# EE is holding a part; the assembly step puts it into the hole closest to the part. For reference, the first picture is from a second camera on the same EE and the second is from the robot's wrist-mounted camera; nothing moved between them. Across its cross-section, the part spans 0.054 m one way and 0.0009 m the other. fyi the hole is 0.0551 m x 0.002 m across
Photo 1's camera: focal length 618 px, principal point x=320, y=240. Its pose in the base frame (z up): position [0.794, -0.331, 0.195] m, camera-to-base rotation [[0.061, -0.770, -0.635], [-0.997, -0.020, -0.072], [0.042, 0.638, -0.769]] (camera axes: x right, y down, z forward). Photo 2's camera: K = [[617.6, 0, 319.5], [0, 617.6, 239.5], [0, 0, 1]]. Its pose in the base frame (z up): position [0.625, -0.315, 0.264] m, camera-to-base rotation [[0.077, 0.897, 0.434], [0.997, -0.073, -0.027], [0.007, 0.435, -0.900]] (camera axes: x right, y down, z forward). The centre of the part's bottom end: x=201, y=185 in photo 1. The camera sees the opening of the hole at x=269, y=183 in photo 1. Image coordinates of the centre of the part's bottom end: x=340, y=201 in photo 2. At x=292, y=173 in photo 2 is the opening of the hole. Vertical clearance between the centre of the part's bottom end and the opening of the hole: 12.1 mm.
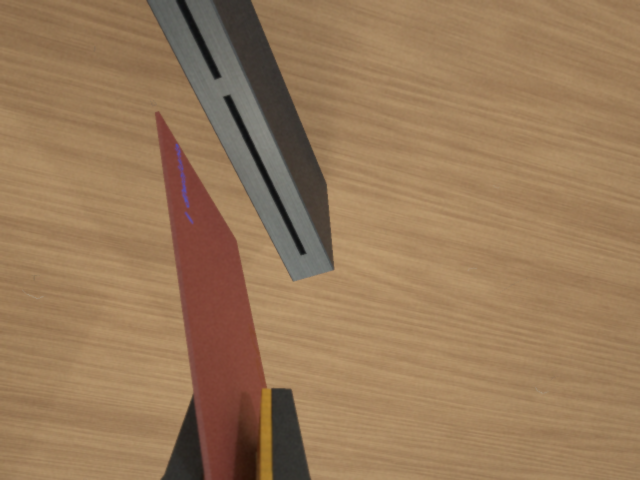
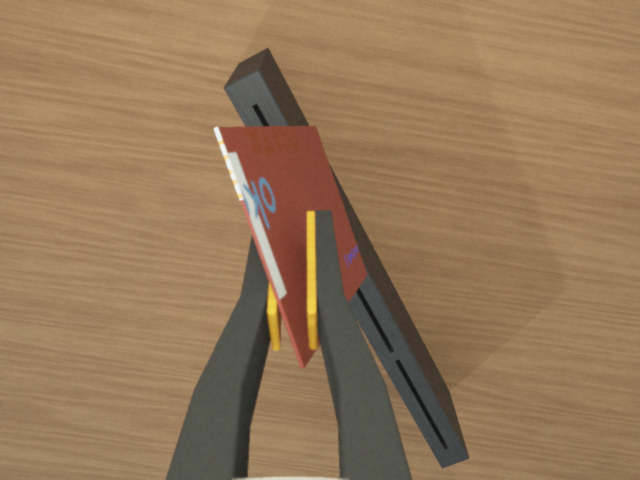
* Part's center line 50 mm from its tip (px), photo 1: x=235, y=372
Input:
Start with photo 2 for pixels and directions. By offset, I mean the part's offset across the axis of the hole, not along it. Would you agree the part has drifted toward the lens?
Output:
No
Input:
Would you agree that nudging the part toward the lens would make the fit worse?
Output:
No
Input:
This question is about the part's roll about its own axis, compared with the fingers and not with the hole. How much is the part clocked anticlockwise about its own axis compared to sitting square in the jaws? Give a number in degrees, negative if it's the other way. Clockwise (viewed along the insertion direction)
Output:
19
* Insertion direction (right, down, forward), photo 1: [-0.04, -0.64, 0.77]
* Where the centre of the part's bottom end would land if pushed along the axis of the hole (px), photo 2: x=339, y=188
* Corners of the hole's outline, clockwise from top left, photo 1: x=223, y=98, x=230, y=95, x=306, y=252, x=300, y=254
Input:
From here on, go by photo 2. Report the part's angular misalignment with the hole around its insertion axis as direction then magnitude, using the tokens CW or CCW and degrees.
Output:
CW 5
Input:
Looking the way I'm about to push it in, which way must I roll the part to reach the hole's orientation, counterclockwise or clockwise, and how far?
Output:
Counterclockwise, 5°.
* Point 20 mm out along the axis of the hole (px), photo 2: x=290, y=193
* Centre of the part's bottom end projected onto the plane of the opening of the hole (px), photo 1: x=206, y=158
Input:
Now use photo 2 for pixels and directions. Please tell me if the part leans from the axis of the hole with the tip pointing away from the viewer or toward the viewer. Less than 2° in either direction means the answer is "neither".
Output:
Away
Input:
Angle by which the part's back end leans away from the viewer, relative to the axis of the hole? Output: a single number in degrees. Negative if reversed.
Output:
-15
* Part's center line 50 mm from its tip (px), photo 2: x=303, y=224
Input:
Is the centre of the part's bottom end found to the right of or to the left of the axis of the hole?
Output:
Right
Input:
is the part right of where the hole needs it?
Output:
yes
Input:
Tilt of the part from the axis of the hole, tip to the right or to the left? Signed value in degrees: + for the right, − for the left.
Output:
14
